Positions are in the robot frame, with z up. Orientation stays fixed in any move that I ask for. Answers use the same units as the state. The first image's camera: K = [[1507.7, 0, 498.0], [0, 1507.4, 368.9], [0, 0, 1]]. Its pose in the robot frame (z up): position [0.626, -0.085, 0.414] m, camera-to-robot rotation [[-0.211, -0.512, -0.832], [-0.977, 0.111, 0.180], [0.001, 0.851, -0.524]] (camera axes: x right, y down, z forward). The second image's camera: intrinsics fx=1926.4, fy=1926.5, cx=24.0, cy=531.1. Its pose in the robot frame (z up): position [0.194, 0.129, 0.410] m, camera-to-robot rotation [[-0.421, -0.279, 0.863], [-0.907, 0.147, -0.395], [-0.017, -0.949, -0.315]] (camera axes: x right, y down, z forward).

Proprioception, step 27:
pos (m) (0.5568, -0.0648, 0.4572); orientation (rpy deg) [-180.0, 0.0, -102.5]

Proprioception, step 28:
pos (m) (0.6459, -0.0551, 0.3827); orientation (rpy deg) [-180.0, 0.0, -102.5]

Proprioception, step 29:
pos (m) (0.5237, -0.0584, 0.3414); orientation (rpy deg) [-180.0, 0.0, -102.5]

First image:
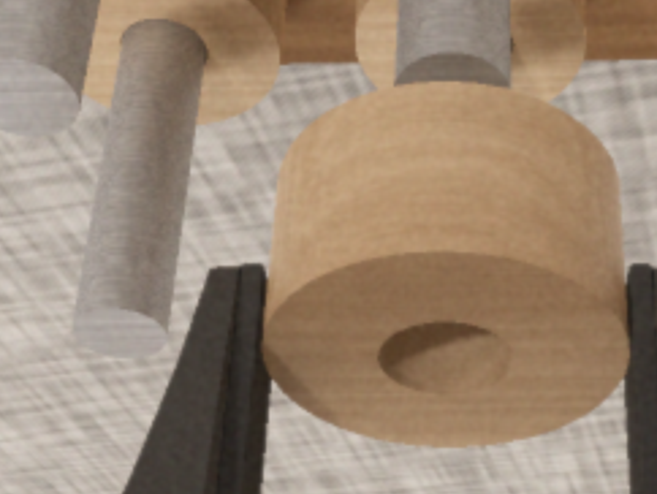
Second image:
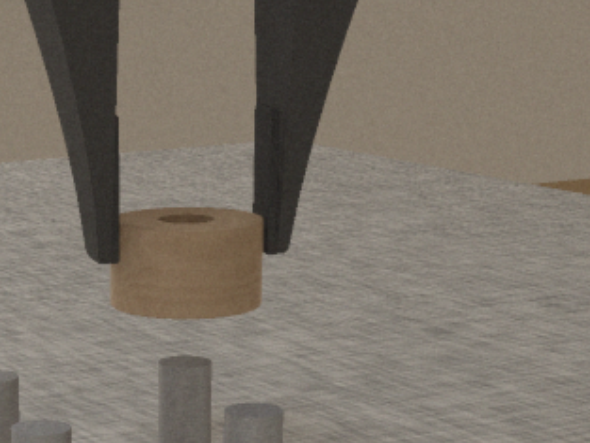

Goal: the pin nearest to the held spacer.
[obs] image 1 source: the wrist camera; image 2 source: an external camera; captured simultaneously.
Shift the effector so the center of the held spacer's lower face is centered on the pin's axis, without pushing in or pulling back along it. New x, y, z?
(0.5239, -0.0585, 0.3414)

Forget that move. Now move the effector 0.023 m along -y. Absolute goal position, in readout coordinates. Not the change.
(0.5237, -0.0814, 0.3414)

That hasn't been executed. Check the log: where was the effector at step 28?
(0.6459, -0.0551, 0.3827)
